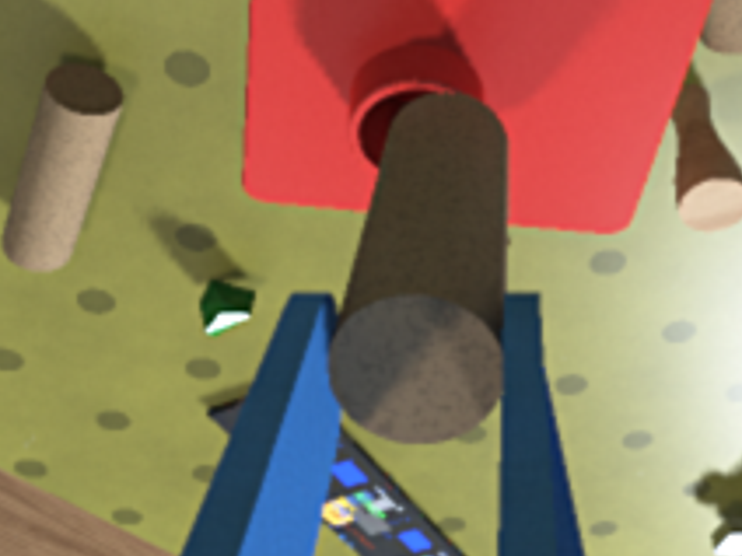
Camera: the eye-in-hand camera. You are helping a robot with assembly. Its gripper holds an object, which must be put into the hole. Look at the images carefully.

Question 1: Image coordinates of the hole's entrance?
(417, 136)

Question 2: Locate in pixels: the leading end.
(448, 149)

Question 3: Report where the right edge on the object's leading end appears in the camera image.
(509, 150)

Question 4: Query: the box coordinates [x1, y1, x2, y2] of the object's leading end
[387, 91, 509, 204]

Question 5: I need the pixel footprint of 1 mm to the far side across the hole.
4.4

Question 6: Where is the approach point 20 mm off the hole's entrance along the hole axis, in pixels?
(417, 217)

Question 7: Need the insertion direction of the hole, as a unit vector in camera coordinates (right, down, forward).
[-0.06, -0.69, 0.72]

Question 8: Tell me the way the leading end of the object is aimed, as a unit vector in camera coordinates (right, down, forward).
[0.00, -0.43, 0.90]

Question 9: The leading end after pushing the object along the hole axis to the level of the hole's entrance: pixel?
(447, 121)

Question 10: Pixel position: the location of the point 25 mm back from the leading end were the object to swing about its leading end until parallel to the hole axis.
(451, 258)

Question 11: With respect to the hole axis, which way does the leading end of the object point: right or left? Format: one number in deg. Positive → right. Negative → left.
4

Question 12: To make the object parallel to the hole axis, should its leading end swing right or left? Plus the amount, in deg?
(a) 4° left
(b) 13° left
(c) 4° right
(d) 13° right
a

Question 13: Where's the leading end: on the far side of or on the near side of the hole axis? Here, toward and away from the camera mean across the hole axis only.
Near side

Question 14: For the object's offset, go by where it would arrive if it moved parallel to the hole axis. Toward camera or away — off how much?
3 mm toward the camera.

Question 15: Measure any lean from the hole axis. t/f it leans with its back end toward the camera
true
